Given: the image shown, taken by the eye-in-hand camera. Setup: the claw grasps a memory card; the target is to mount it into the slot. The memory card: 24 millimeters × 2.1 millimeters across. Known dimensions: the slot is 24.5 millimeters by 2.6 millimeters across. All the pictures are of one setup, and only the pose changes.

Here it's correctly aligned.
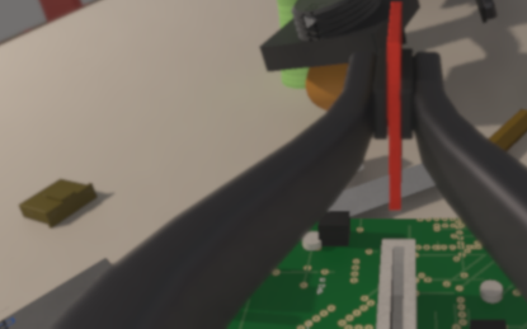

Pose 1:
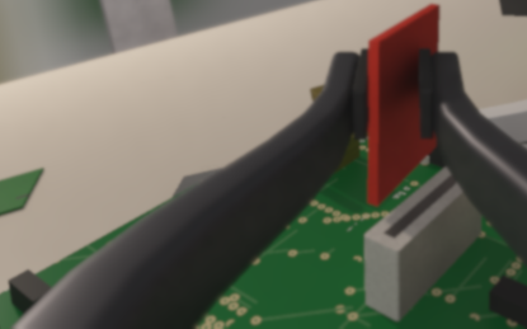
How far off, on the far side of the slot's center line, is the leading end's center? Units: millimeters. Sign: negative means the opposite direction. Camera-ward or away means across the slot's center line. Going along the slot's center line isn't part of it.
7.0

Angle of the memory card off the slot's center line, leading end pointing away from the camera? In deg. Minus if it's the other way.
1

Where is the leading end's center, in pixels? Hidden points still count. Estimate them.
(404, 173)

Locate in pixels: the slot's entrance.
(427, 201)

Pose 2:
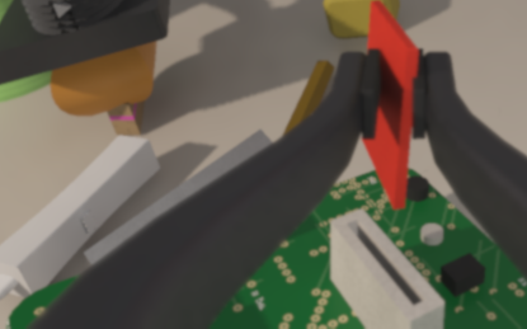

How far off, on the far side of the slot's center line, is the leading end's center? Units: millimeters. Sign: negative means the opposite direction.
11.2

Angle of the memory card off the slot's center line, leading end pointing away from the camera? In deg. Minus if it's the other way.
-1

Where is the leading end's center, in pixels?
(381, 171)

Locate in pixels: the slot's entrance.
(383, 258)

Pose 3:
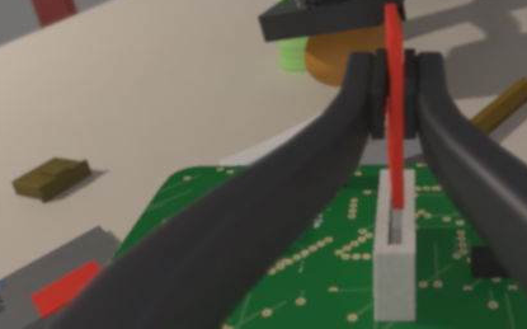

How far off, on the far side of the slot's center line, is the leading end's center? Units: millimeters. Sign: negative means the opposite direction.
-2.5

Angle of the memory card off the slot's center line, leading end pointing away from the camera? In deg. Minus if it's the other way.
-3

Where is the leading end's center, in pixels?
(395, 177)

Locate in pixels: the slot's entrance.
(396, 206)

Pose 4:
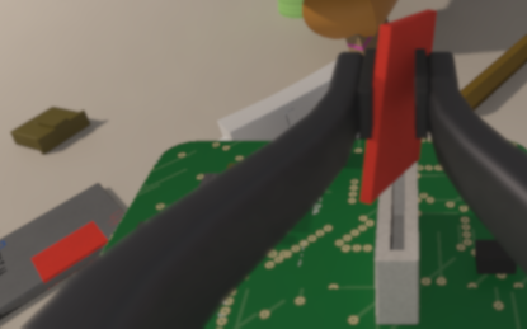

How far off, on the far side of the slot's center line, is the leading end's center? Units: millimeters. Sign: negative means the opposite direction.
2.1

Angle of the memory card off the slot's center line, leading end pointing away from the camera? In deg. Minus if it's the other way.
-13

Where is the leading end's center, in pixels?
(392, 179)

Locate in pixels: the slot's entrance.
(398, 203)

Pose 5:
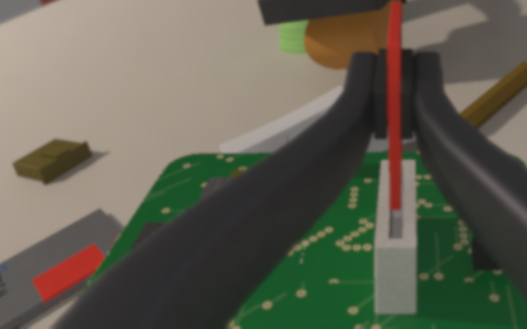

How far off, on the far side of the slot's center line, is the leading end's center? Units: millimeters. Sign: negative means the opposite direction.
0.0

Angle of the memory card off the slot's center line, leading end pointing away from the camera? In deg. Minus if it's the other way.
0

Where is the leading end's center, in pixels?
(396, 174)

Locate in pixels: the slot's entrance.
(396, 199)

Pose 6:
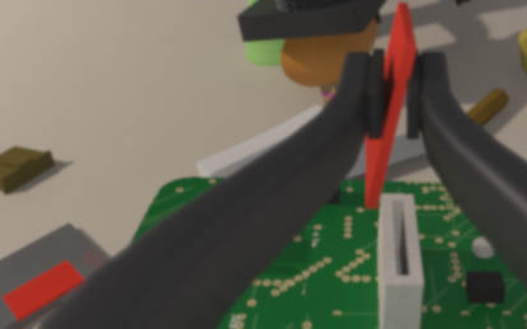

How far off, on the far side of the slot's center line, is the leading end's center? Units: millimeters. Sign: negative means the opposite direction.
-4.6

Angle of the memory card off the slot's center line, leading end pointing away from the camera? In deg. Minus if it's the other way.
0

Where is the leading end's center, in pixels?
(370, 172)

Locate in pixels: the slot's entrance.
(400, 234)

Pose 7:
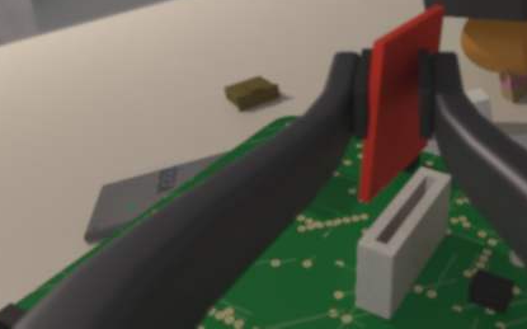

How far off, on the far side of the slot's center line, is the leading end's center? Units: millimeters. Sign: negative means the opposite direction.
-1.4

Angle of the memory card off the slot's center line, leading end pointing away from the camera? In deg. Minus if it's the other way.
1

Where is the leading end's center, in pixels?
(395, 171)

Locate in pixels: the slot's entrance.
(408, 207)
